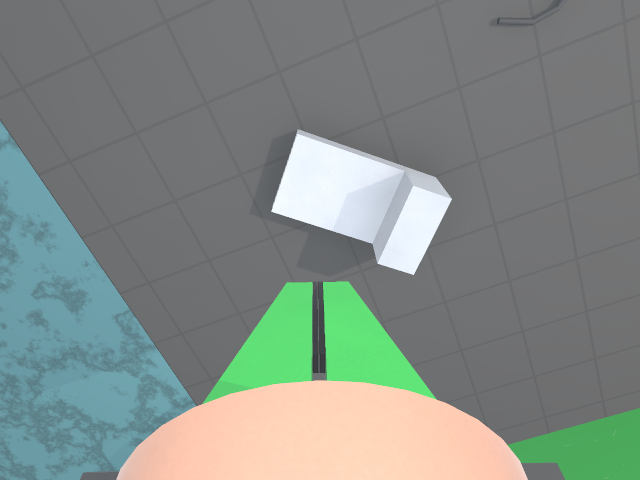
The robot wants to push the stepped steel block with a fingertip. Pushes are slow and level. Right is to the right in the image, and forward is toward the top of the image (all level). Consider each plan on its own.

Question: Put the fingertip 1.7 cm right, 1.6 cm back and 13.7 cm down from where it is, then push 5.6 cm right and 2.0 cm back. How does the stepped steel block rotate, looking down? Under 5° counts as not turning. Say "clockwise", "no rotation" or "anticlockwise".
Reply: clockwise

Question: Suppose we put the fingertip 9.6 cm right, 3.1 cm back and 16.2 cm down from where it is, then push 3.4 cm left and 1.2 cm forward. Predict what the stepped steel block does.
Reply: It slides, and turns counterclockwise by about 25° (seen from above).

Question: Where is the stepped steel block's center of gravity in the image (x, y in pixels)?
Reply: [373, 204]

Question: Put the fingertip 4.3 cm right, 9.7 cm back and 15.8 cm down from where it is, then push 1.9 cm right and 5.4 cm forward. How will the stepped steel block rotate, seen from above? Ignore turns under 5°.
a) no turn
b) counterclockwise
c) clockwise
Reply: b

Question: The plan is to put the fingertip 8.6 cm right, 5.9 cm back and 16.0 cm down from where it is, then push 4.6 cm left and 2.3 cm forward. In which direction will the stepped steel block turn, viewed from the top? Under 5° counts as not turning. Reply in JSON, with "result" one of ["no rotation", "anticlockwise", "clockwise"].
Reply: {"result": "no rotation"}

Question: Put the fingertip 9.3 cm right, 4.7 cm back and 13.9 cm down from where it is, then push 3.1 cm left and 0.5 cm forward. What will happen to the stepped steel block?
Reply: It slides along with almost no turn.

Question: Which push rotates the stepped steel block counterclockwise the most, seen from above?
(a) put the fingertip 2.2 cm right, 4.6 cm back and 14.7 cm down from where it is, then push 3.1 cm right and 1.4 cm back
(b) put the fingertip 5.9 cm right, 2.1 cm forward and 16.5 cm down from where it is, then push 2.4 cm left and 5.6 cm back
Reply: (a)

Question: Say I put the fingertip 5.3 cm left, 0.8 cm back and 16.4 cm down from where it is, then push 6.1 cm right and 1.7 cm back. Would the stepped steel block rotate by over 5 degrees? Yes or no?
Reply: No

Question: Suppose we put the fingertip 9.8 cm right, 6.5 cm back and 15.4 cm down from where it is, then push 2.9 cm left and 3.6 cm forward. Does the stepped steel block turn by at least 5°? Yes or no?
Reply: Yes

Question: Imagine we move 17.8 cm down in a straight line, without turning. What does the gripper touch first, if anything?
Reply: The stepped steel block

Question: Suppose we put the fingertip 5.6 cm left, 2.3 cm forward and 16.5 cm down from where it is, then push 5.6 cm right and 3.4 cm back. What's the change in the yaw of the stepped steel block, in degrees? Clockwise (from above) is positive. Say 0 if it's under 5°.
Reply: 0
